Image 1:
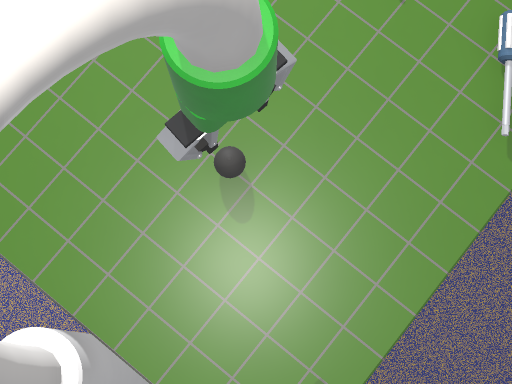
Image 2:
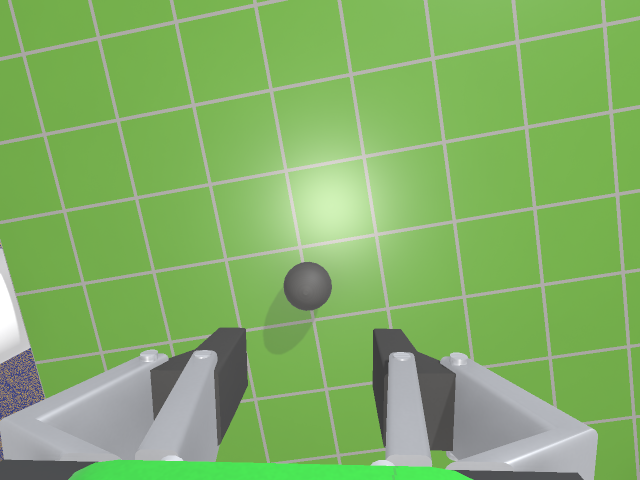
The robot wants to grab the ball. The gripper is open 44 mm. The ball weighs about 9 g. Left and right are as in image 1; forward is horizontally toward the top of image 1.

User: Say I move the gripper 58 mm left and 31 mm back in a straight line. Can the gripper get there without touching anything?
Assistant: Yes.
